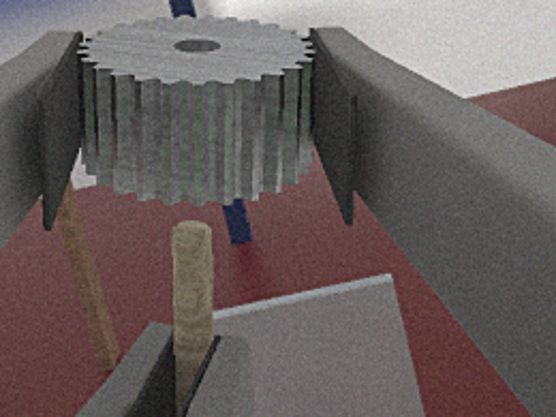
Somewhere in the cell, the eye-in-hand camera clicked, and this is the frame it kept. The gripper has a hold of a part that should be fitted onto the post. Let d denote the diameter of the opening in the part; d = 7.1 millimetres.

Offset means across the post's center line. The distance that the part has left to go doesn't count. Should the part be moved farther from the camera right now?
Yes
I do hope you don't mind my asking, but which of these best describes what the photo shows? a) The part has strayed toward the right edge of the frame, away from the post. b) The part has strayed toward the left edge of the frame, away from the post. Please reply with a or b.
a
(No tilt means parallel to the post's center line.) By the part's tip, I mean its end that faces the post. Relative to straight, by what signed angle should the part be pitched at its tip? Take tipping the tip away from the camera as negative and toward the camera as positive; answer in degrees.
+4°
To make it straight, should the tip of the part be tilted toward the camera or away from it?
The tip should be tilted 4° toward the camera.
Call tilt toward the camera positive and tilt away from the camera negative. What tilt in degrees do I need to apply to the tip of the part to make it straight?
+4°
